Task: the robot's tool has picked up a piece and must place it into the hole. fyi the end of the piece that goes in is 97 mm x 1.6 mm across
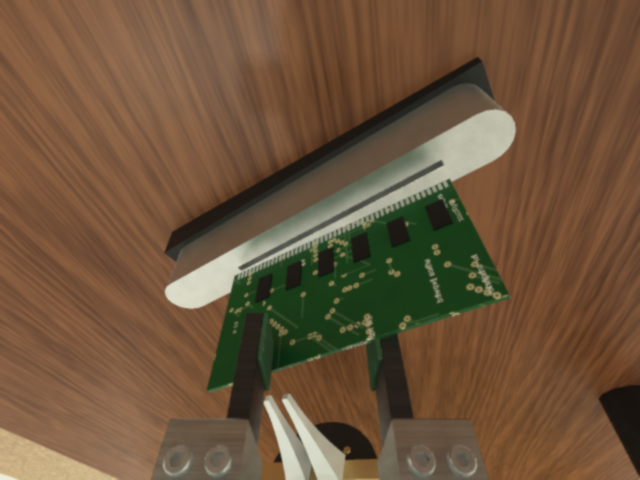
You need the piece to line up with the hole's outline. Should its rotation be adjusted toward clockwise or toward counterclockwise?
It should be adjusted toward counterclockwise.
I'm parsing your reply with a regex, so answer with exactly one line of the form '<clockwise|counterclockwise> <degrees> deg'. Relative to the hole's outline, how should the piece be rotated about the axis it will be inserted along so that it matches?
counterclockwise 2 deg
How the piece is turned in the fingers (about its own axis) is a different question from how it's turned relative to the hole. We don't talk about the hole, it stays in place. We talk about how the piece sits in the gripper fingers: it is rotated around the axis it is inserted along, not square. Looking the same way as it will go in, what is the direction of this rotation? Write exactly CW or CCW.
CCW
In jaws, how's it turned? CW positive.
-31°
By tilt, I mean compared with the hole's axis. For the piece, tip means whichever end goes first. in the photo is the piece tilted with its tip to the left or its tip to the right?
right
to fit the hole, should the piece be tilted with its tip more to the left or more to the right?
left
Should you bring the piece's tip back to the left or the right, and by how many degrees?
The left, 2°
